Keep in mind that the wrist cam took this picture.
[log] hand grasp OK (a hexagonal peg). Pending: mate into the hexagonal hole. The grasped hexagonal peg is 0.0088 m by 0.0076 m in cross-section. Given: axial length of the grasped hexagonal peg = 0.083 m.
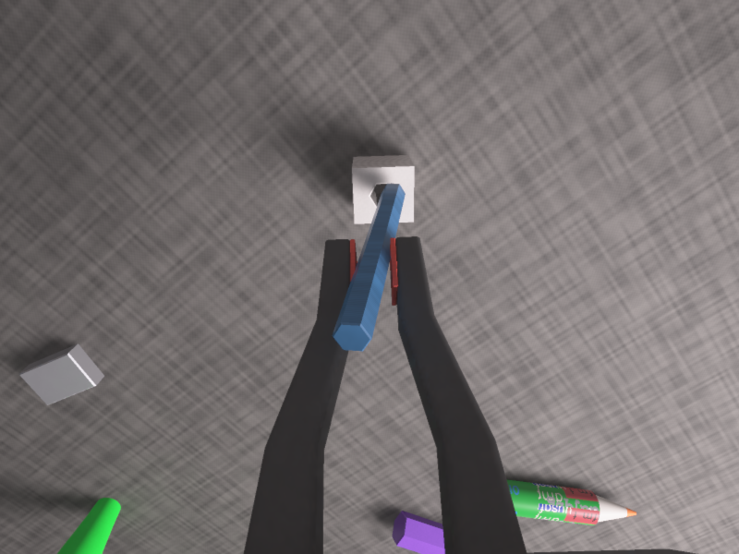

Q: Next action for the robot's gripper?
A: Swing the hexagonal peg's back end 9.2° to the right and 7.6° toward the top of the picture, pivoting on its tip. Shift the hexagonal peg 0.35 cm to the left and 0.21 cm toward the bottom of the picture. Then slide it straight in.
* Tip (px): (393, 193)
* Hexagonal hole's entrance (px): (383, 195)
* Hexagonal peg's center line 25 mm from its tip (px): (385, 222)
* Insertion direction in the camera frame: [0.00, -0.41, 0.91]
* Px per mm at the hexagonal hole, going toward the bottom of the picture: 2.6
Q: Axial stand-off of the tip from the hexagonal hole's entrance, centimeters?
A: Hard to tell when looking along the axis: roughly 0.00 to 1.00 cm. A side view would help.
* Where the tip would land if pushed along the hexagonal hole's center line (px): (392, 190)
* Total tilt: 12.0°
